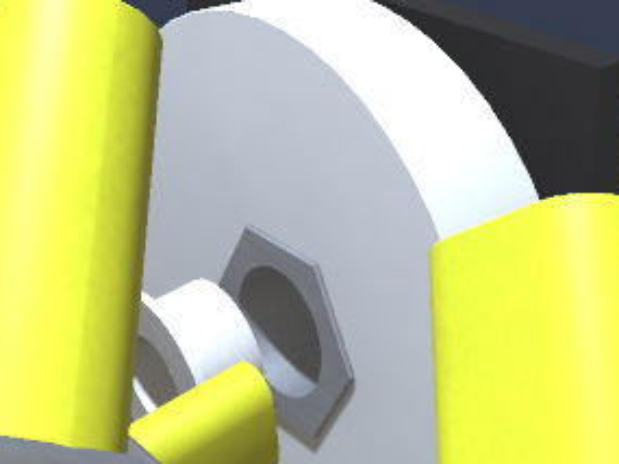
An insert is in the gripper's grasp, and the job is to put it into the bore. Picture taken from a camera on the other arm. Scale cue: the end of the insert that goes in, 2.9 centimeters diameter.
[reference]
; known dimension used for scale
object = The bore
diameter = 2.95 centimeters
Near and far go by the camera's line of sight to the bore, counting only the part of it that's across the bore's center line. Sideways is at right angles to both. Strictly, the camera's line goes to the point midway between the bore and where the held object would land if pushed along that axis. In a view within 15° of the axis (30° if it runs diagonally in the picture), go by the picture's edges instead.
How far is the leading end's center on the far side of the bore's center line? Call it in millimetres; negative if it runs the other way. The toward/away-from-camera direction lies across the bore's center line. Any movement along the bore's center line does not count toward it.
+1.7
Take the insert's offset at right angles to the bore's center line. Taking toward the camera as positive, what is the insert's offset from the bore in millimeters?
-1.7 mm
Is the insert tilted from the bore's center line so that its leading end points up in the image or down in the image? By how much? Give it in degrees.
5° up
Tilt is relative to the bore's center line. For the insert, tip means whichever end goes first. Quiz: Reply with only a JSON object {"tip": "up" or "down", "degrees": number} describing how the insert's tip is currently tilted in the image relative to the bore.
{"tip": "up", "degrees": 5}
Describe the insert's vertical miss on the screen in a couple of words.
Too far up
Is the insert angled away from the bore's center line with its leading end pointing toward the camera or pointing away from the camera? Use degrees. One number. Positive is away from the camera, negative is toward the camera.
-4
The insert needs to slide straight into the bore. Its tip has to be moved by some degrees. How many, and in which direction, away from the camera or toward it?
4 degrees, away from the camera.
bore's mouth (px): [278, 331]
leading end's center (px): [222, 342]
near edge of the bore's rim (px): [312, 316]
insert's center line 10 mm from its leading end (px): [183, 364]
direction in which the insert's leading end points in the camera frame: [0.74, -0.26, 0.61]
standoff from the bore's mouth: 12.9 mm
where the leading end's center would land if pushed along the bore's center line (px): [270, 322]
